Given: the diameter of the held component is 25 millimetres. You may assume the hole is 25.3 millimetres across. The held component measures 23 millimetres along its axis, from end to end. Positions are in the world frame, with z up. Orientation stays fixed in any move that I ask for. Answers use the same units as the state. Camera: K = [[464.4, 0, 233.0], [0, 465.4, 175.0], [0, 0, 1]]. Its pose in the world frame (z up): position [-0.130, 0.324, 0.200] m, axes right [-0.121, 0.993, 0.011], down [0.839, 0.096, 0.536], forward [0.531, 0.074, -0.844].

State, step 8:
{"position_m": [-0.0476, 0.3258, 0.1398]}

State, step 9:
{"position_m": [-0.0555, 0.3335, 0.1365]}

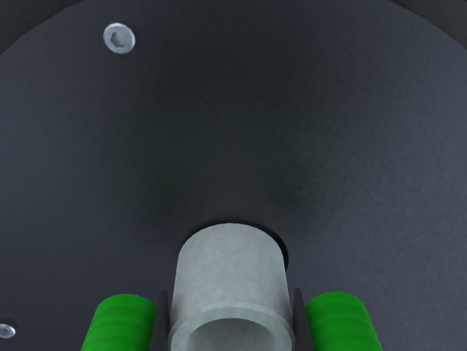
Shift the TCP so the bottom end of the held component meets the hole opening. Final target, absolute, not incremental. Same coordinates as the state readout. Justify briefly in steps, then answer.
Now at [-0.0555, 0.3335, 0.1365]
Move by [-0.0001, 0.0012, -0.0010]
x: -0.0555 - 0.0001 = -0.0556
y: 0.3335 + 0.0012 = 0.3347
z: 0.1365 - 0.0010 = 0.1355
Final answer: [-0.0556, 0.3347, 0.1355]
